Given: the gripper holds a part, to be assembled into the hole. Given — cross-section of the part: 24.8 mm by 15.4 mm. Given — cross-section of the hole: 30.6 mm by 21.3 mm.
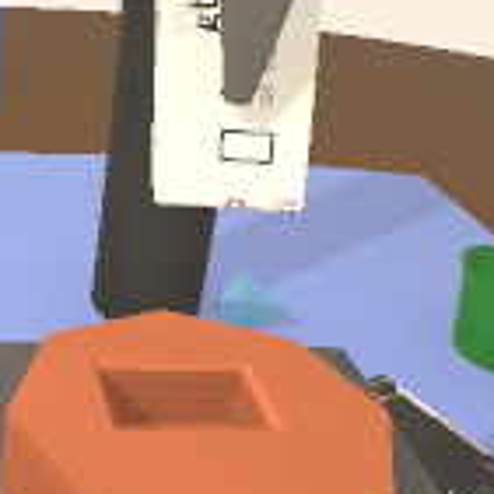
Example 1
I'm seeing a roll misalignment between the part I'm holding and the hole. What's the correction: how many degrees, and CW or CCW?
12° CCW
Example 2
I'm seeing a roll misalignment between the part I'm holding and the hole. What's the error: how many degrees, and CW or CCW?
12° CW
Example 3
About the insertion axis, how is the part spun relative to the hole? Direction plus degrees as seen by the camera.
CW 12°
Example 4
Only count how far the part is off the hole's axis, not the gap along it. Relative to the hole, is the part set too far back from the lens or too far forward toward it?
Too far forward toward the lens, 3.2 mm.
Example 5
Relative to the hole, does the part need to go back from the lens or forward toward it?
Back from the lens, 3.2 mm.
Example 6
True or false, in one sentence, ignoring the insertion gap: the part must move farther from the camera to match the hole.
True, it must move farther from the camera.
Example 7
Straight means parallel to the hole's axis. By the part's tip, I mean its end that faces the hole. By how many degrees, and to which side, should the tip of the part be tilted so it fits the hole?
5° to the left
